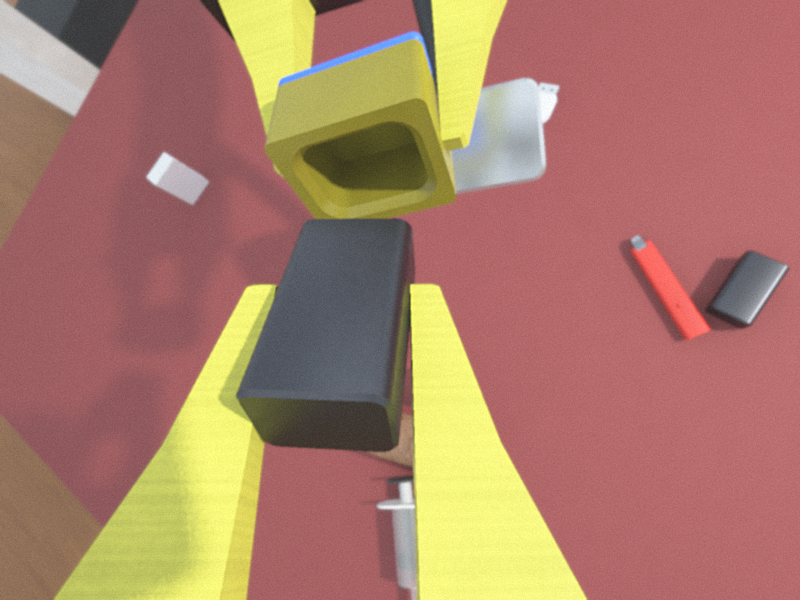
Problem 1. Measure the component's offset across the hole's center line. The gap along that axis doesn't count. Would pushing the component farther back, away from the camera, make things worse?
Yes
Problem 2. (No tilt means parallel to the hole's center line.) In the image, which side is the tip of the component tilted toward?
Right
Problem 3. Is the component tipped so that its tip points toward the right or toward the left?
Its tip points toward the right.
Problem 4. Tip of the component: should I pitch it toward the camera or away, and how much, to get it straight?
Toward, 12°
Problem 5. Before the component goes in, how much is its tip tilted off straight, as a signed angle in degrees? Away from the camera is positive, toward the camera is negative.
+12°
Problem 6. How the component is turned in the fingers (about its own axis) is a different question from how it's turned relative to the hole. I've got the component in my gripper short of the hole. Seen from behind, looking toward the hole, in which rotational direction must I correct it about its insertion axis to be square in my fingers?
Clockwise
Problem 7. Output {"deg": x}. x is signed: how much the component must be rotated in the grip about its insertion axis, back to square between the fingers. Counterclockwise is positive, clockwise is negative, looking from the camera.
{"deg": -5}
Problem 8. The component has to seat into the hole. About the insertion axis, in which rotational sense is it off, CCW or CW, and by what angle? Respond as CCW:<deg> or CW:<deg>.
CW:14
